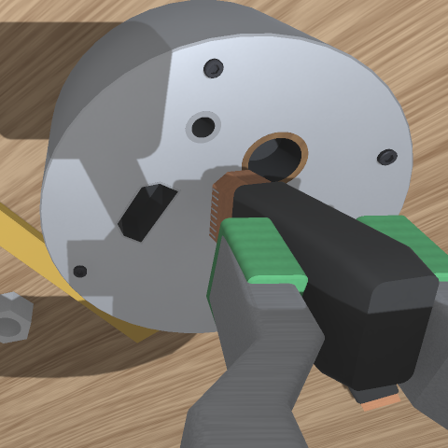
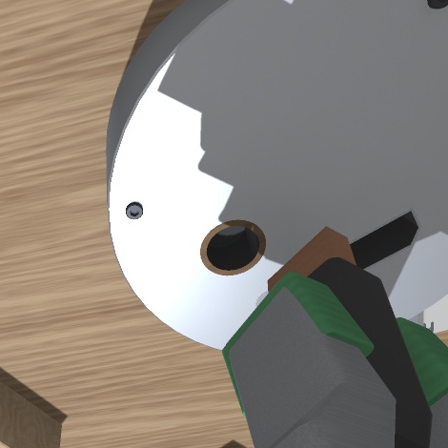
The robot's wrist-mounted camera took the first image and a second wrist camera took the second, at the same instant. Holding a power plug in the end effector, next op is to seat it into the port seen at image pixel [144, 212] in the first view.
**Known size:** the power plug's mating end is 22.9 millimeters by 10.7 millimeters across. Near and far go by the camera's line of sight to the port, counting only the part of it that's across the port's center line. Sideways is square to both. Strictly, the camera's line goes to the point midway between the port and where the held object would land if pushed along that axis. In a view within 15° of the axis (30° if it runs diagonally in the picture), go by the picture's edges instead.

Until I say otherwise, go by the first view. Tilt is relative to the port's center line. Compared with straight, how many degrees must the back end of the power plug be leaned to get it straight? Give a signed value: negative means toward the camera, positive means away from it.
+9°
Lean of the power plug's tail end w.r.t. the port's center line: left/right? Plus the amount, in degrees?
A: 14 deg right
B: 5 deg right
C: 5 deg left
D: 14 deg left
A
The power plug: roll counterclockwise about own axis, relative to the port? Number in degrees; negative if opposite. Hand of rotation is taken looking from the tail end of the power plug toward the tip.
27
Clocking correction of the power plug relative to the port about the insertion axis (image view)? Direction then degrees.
CW 27 deg
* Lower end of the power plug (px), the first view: [227, 208]
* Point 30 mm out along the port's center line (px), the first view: [158, 279]
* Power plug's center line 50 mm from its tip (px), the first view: [369, 317]
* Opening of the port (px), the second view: [376, 246]
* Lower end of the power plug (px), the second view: [311, 263]
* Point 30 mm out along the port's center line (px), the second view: [447, 310]
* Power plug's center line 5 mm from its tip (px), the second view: [313, 275]
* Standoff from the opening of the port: 11.0 mm
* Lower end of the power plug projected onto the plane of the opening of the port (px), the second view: [295, 243]
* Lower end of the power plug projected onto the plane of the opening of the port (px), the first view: [217, 187]
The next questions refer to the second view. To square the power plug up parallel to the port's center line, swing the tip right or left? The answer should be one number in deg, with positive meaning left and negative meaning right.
15
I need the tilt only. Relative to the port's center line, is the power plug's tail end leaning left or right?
Left
